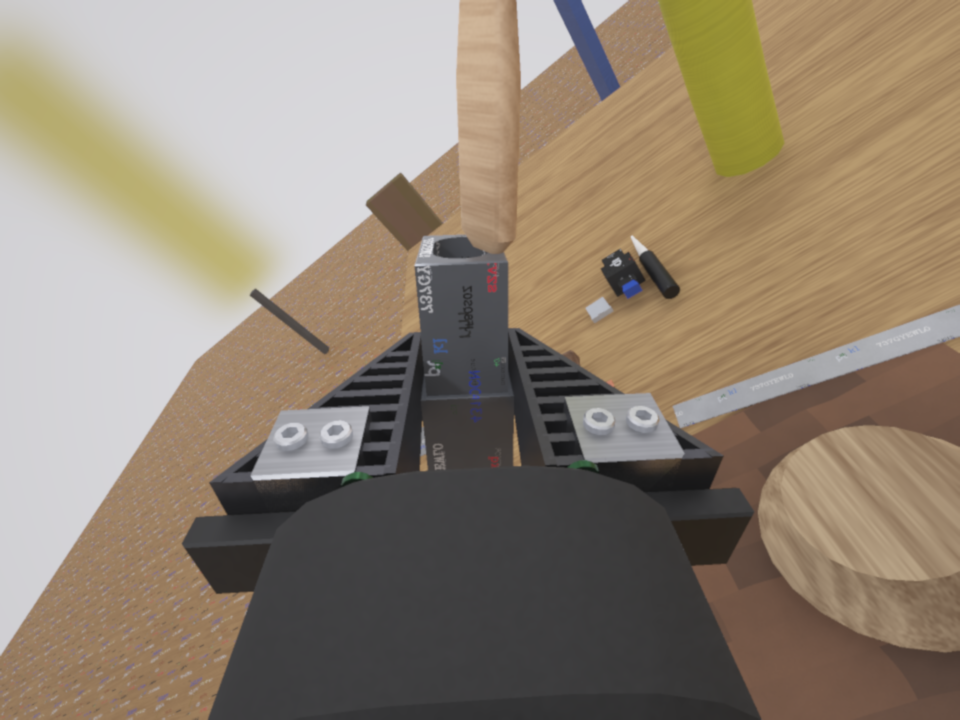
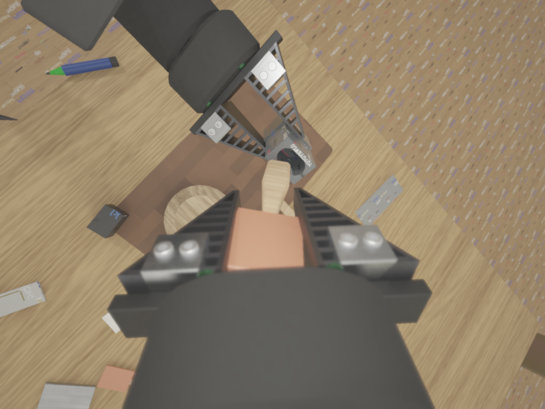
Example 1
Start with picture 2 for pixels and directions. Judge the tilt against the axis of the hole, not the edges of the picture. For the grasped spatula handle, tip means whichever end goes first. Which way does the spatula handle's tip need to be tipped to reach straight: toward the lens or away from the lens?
Toward the lens, by 6°.
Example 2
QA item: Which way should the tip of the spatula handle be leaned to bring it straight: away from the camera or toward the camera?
The tip should be leaned 6° toward the camera.
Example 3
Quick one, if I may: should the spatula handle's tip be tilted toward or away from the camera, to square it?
Toward
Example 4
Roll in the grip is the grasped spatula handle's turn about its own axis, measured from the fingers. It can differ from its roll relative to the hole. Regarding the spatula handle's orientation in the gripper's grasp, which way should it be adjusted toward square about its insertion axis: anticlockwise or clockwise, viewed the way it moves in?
Anticlockwise
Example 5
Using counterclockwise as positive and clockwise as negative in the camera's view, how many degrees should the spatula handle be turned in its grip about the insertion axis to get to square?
+10°
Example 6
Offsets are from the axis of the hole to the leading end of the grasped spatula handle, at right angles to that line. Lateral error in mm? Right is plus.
-8.7 mm
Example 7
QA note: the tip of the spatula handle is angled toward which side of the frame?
Right
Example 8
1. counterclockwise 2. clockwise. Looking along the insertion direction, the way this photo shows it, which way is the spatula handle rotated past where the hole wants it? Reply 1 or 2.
1
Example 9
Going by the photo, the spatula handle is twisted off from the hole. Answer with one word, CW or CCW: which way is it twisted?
CCW
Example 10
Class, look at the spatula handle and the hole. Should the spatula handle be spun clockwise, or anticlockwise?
clockwise
